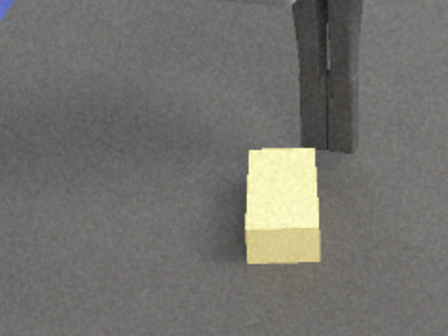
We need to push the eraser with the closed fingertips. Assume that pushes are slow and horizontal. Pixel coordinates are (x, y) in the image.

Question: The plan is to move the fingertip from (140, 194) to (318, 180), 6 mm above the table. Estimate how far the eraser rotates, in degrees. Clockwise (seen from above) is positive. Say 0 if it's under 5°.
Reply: 52
